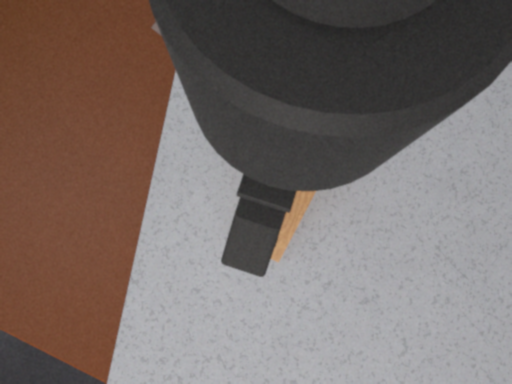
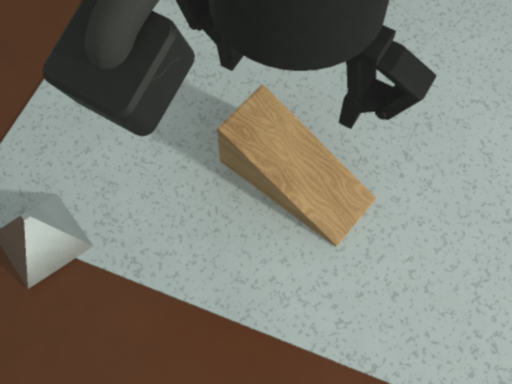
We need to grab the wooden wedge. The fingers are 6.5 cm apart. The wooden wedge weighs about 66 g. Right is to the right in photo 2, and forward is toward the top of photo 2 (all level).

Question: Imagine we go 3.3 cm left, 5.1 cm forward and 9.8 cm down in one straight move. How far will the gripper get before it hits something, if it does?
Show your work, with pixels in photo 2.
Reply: Path of the gripper's tip: [290, 88] to [235, 111]
Height above the table: 11.4 cm to 1.6 cm
After 9.6 cm, a finger hits the wooden wedge at [289, 122].
Answer: About 9.6 cm
